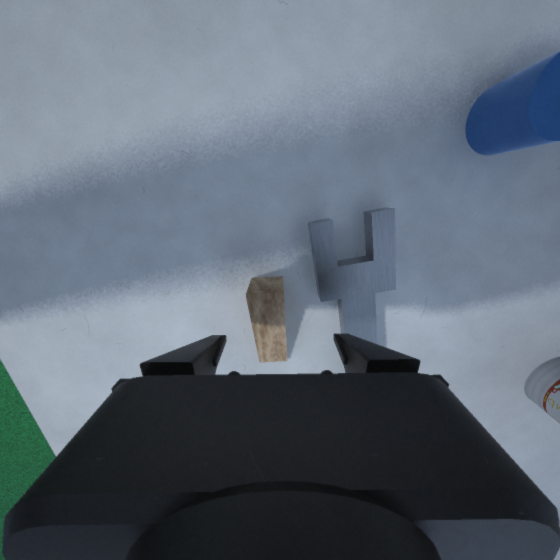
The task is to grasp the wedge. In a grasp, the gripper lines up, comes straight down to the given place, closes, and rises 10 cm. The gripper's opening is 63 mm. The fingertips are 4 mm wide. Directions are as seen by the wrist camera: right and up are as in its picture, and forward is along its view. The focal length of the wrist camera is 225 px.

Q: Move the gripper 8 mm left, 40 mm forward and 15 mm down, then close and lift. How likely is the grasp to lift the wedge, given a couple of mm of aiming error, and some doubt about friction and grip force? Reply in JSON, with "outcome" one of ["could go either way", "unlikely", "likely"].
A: {"outcome": "likely"}

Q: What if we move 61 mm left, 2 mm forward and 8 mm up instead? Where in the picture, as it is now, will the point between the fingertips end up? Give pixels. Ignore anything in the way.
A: [178, 323]

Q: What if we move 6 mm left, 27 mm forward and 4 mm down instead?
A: [271, 332]

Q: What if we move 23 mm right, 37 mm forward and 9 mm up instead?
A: [310, 313]

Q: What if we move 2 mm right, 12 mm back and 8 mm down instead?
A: [283, 357]

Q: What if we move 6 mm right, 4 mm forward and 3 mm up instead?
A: [290, 330]
